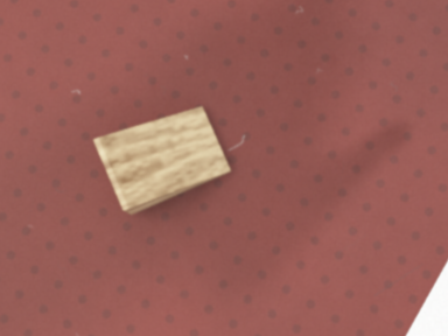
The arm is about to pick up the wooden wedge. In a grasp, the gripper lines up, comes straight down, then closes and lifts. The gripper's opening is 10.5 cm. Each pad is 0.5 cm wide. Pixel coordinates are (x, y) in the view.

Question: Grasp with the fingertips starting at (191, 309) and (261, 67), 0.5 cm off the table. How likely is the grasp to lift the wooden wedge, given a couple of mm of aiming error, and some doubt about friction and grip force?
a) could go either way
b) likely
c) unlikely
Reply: c
